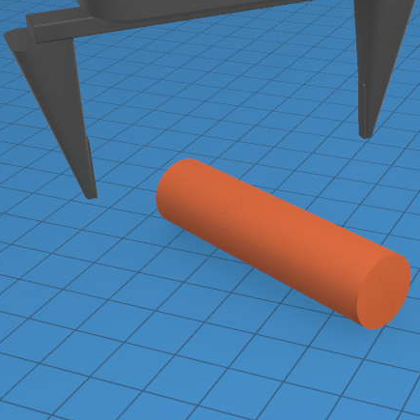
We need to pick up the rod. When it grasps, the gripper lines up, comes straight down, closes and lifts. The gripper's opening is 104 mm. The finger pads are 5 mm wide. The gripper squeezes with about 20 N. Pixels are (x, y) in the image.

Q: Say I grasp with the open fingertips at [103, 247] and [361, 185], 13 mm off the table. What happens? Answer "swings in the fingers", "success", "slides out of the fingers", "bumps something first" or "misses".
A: success
